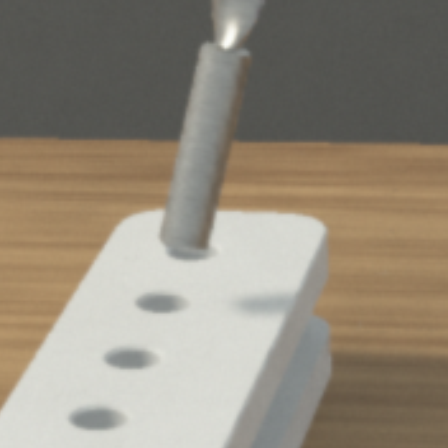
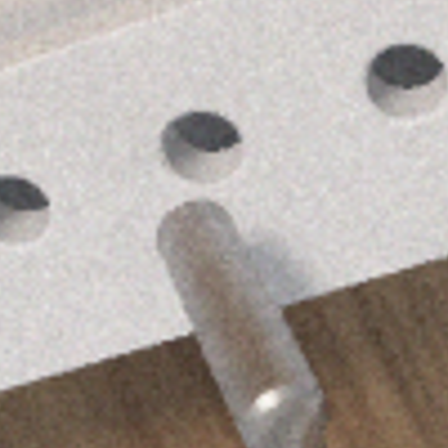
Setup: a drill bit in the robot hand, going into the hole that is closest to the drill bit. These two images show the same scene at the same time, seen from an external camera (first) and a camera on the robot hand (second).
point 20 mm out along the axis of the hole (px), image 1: [158, 169]
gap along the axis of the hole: 0.87 cm
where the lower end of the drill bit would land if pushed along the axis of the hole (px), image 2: [202, 184]
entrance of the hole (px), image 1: [164, 301]
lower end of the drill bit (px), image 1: [182, 248]
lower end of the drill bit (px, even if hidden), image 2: [192, 229]
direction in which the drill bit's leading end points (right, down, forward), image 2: [-0.35, -0.49, 0.80]
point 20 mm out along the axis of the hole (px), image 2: [177, 260]
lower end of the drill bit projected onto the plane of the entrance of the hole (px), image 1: [184, 306]
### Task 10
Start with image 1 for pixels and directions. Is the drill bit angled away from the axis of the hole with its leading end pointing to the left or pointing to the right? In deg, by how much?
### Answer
left, 14.9 degrees
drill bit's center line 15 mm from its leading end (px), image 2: [239, 325]
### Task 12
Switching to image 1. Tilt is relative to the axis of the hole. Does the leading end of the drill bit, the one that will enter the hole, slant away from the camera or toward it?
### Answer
toward
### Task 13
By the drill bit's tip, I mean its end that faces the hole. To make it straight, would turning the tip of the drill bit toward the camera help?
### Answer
No
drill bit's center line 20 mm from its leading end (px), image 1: [213, 109]
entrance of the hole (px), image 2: [203, 150]
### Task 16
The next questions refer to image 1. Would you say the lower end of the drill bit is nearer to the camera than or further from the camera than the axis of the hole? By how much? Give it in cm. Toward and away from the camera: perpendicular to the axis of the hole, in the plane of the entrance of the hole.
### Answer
nearer, 0.20 cm
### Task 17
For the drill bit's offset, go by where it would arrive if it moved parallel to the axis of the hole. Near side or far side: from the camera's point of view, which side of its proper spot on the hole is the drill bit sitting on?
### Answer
Near side
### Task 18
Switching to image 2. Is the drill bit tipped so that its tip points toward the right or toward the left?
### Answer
Its tip points toward the left.
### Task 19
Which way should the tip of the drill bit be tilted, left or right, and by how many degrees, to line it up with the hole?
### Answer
Right, 21.1 degrees
